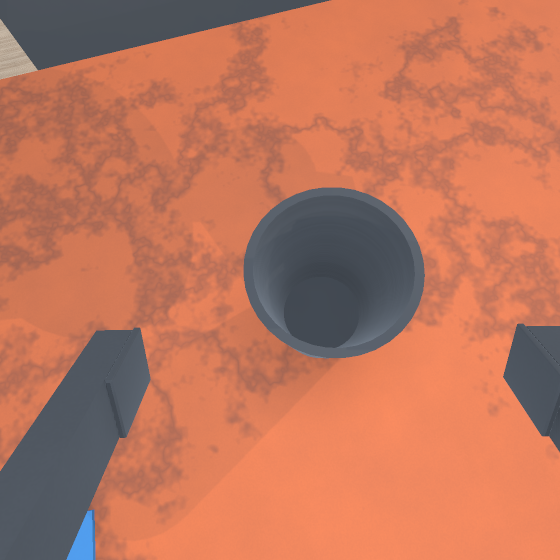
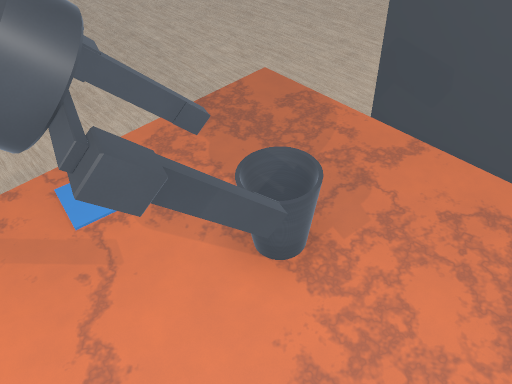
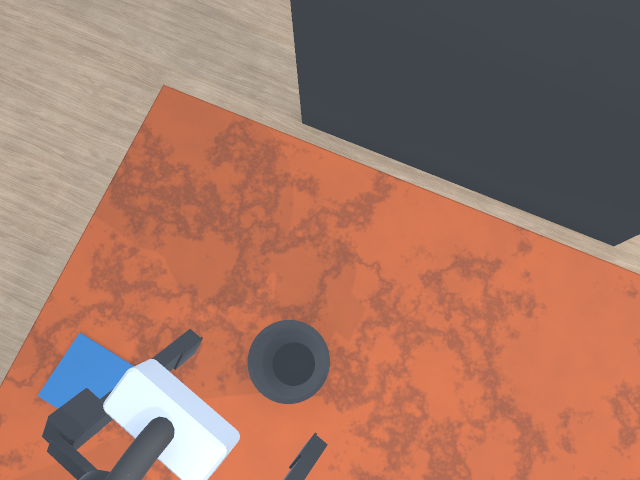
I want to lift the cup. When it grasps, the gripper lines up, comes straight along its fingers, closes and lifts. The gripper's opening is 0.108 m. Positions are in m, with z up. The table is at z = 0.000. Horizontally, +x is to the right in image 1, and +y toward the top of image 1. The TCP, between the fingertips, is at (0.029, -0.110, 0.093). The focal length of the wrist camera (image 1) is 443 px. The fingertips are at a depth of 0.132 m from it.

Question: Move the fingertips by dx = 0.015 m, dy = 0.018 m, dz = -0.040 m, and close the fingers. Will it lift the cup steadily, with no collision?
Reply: Yes.

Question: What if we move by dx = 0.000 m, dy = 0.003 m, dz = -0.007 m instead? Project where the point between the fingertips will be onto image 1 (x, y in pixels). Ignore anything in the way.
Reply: (323, 345)

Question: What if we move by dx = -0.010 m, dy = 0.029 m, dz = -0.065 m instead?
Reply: (291, 308)

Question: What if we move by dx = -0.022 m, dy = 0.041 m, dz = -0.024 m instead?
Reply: (261, 254)

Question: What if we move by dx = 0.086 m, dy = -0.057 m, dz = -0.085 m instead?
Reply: (512, 509)
